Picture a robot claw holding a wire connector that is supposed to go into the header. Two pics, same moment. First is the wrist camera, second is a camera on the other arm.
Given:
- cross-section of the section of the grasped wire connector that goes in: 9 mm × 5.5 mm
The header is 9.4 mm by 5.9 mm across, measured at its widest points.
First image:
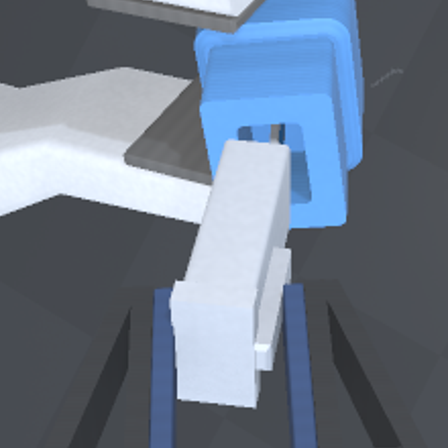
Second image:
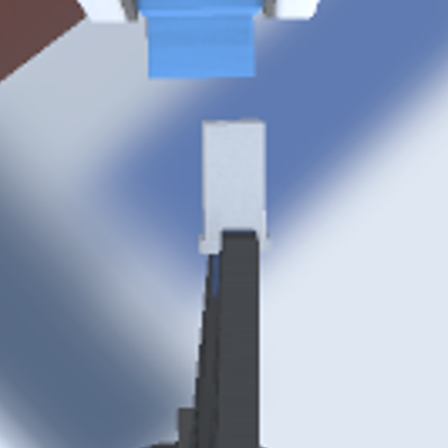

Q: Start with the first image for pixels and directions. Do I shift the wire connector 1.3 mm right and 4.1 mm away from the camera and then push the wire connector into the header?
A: No. Swing the wire connector's rear end 6° right, pivoting on its tip. Roll it 7° counterclockwise, as seen from its rear end. Then make that move, and push it straight in.
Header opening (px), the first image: x=275, y=165
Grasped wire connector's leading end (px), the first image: x=258, y=181
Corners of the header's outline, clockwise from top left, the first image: x=235, y=126, x=301, y=122, x=312, y=203, x=250, y=206
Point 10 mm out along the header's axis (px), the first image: x=268, y=238
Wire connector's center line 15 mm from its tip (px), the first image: x=226, y=307
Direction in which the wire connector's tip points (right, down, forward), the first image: [0.14, -0.58, 0.80]
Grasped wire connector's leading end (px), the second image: x=232, y=120
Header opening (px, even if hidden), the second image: x=203, y=72
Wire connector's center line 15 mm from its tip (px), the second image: x=233, y=218
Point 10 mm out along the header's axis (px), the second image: x=204, y=137
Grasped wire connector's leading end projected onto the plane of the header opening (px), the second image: x=231, y=72
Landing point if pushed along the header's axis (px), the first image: x=263, y=128
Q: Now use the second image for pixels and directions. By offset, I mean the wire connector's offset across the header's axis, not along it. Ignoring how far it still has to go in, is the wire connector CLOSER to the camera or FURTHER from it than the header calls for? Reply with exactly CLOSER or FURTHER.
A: CLOSER
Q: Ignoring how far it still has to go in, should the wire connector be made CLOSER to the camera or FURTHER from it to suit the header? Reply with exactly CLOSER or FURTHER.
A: FURTHER
